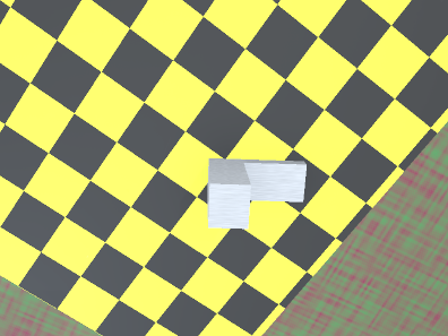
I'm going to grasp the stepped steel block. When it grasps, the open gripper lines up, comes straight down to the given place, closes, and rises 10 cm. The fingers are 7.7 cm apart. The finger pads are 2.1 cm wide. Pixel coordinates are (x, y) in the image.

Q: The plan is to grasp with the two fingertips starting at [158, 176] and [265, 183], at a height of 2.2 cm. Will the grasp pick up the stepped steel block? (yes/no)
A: yes
